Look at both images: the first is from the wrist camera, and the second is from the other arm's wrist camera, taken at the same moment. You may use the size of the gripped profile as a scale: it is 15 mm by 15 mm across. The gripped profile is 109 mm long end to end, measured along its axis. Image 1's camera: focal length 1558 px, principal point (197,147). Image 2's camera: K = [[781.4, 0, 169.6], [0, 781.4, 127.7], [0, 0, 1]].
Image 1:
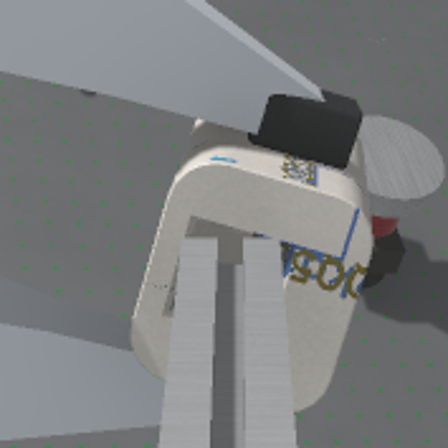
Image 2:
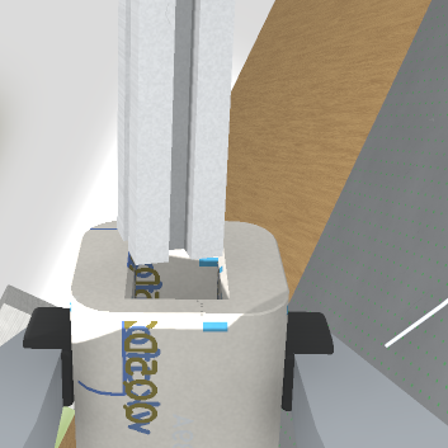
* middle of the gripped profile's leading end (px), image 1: (230,284)
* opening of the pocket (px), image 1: (229,282)
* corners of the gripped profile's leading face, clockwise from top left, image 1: (181,237), (279,238), (278,330), (182,329)
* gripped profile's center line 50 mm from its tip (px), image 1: (228,424)
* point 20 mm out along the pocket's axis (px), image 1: (220,324)
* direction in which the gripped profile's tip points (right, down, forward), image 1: [0.03, -0.26, 0.97]
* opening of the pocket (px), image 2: (176,271)
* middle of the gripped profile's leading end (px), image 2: (167,241)
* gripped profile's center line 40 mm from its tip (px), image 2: (174,12)
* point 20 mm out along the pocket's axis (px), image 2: (178,167)
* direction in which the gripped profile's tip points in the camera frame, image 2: [-0.03, 0.96, 0.29]
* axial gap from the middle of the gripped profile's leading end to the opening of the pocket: 5.9 mm
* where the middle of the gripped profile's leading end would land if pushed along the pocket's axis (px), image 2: (167,271)
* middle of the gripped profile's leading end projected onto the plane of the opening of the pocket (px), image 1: (232,272)

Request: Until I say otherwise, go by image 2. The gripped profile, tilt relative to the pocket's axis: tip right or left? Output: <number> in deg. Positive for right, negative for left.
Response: -1

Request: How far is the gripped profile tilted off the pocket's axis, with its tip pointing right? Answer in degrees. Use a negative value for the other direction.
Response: -1

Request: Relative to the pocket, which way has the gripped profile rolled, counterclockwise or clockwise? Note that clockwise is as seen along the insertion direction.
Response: counterclockwise

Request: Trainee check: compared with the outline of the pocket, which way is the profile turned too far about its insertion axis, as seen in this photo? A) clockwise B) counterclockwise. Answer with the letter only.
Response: B

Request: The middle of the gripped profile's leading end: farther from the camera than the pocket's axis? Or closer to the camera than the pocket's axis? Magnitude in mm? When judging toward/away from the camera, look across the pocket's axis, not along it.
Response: farther, 0.1 mm

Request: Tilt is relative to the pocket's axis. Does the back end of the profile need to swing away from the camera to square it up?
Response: No
